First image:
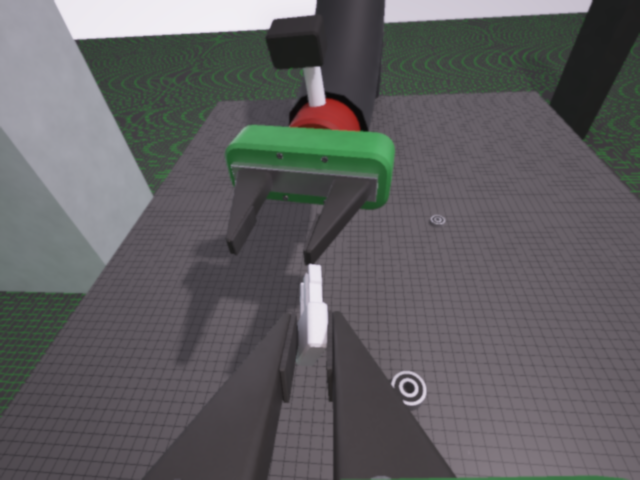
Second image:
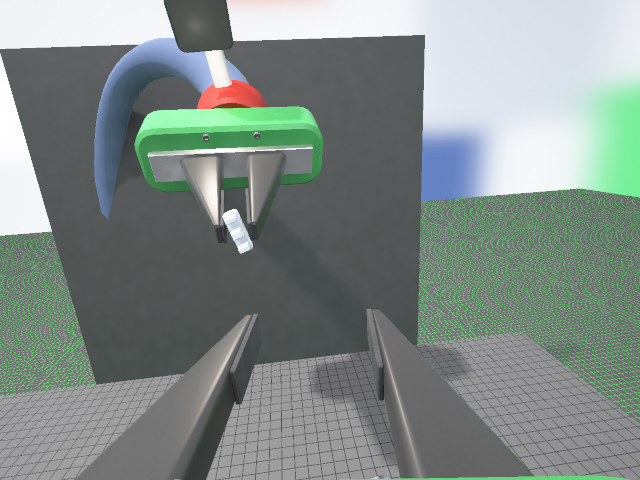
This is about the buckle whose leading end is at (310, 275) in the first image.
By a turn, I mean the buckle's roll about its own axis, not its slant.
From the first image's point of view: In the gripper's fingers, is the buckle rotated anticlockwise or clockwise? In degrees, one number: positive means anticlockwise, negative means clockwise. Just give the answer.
-19
